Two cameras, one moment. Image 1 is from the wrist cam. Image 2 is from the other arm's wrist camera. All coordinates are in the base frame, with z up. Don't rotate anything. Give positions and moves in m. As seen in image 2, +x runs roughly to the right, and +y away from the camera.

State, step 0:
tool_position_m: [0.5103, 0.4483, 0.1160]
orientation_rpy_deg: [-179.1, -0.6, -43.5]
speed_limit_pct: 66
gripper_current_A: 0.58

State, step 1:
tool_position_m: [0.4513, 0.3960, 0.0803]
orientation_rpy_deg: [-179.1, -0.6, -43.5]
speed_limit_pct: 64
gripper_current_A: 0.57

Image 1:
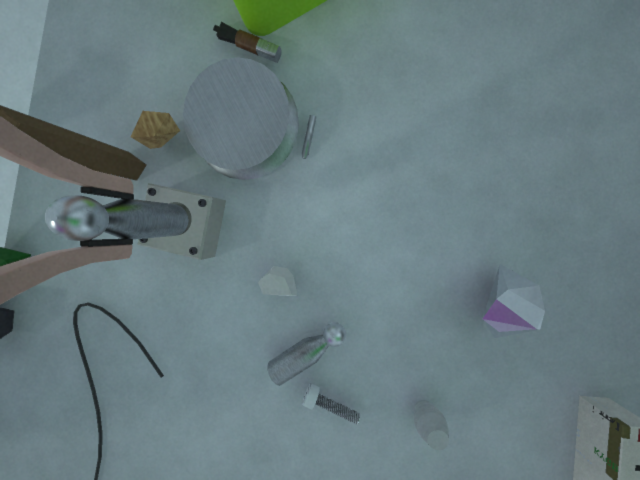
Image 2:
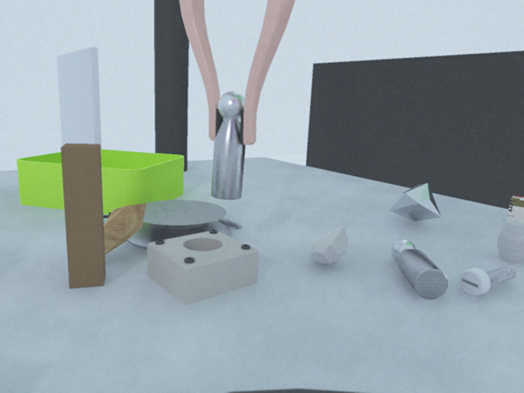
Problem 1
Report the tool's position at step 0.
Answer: [0.5103, 0.4483, 0.1160]

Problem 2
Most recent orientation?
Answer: [-179.1, -0.6, -43.5]

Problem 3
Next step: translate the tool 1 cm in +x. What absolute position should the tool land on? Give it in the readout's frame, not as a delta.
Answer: [0.4613, 0.3960, 0.0803]
